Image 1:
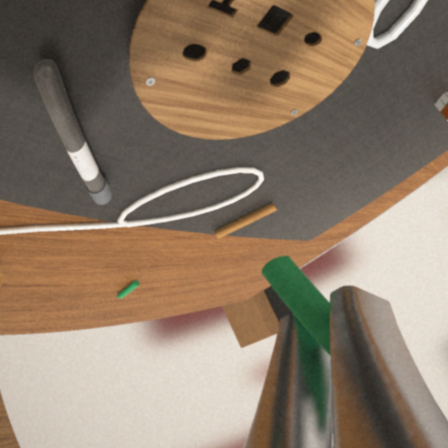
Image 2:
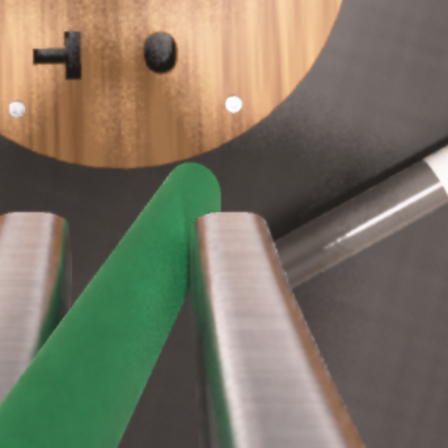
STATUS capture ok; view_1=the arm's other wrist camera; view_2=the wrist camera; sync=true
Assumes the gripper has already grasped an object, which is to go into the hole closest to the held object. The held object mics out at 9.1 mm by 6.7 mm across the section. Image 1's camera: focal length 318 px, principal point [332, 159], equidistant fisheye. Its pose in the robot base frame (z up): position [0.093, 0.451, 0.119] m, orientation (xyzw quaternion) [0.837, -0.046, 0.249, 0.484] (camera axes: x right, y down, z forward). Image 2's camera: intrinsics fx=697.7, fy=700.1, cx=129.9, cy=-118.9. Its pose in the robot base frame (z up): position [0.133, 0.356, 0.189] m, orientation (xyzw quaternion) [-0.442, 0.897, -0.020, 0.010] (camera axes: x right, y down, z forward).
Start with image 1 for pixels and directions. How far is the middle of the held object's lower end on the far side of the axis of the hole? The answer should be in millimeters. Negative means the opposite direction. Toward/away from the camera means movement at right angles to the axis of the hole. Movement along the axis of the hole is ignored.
-0.1
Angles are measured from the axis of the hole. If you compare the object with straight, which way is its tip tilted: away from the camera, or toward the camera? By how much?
Away from the camera, 13 degrees
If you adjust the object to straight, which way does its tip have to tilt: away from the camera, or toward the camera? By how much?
Toward the camera, 13 degrees
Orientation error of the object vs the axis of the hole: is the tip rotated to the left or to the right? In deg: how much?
13° left
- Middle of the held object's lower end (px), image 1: [275, 265]
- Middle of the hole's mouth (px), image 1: [194, 53]
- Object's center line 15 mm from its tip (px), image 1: [312, 309]
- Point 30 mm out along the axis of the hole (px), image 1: [212, 105]
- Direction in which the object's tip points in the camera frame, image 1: [-0.65, -0.56, 0.52]
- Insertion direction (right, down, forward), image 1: [-0.46, -0.79, 0.41]
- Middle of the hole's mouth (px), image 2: [160, 53]
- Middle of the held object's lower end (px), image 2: [193, 200]
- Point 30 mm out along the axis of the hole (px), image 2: [167, 83]
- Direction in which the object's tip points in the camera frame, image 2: [0.31, 0.05, 0.95]
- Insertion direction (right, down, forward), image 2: [0.00, 0.04, 1.00]
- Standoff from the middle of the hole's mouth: 86.6 mm
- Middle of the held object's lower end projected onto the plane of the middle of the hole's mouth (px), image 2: [161, 55]
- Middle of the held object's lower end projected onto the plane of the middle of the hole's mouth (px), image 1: [193, 53]
